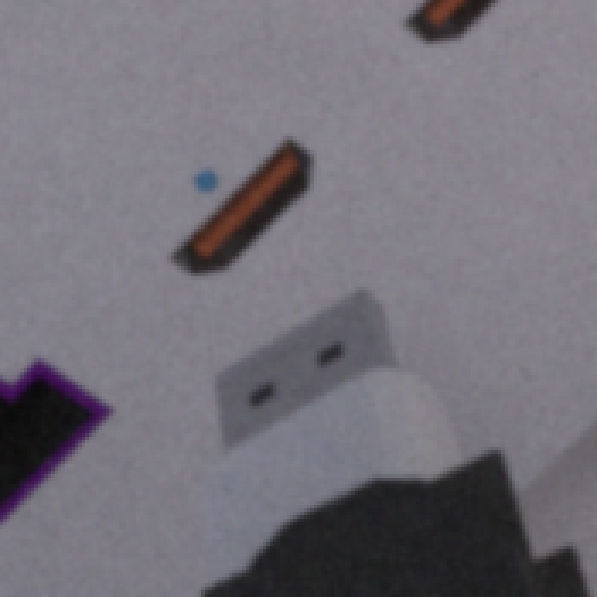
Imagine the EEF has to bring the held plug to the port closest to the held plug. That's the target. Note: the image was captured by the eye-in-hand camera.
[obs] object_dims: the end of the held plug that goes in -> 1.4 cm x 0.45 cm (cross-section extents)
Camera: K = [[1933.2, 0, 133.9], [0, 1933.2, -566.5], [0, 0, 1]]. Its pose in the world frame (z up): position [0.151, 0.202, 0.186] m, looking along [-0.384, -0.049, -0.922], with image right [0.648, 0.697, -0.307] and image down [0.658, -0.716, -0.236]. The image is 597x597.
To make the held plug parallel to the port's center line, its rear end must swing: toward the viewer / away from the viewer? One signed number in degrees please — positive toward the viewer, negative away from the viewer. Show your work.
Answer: If it were straight, the held plug would be seen about 44° from end-on
It's seen about 48° from end-on
Its rear end leans 48 - 44 = 4° away from the viewer, so its tip points toward the viewer
Answer: 4
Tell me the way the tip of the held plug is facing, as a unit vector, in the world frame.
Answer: [-0.65, 0.18, -0.74]
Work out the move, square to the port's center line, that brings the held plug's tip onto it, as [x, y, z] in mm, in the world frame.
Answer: [-0.2, 0.0, 0.1]
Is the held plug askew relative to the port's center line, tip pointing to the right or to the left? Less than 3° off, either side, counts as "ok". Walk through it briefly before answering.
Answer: Tip at [304, 345]
10 mm back along its center line: [325, 458]
If it were straight, that would be at [344, 443]
The difference has a component of 23.2 px to the left
At about 14.0 px/mm, that's 23.2 / 14.0 = 1.7 mm
Its rear end leans asin(1.7 / 10) = 10° that way, so its tip points to the right
Answer: Right
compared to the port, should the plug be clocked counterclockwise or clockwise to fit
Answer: counterclockwise
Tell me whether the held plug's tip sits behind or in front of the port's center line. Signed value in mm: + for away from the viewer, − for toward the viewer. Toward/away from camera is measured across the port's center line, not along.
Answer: 0.2
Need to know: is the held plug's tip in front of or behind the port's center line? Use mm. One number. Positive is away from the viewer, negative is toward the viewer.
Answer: 0.2
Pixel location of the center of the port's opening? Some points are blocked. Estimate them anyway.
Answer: [248, 213]
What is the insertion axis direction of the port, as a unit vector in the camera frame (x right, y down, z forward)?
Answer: [-0.21, -0.26, 0.94]
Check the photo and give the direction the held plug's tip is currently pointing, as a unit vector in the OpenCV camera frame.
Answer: [-0.07, -0.38, 0.92]
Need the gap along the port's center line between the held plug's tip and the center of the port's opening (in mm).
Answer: 15.6 mm
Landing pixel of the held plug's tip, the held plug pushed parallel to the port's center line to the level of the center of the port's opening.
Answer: [250, 214]
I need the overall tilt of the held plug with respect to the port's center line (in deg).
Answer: 10°
